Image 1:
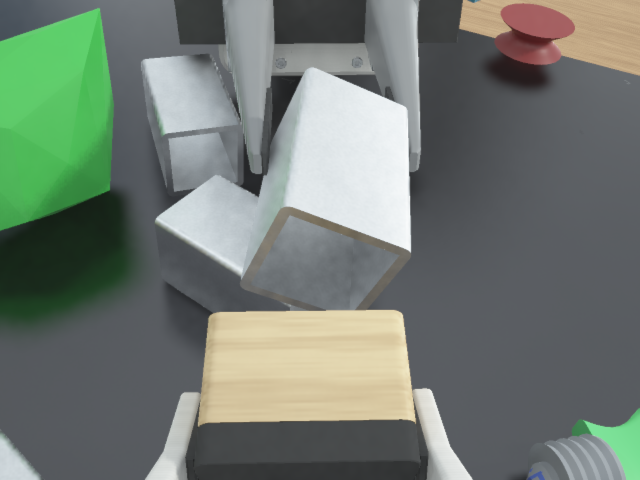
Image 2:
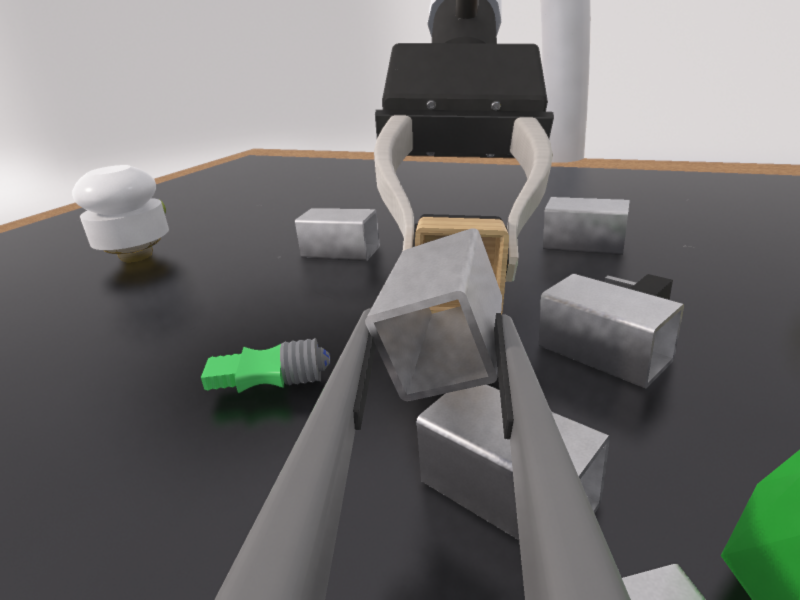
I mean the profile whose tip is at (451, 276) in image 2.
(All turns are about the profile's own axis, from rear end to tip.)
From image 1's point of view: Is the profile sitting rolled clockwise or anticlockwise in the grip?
clockwise
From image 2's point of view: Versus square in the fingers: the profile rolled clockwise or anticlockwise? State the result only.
anticlockwise
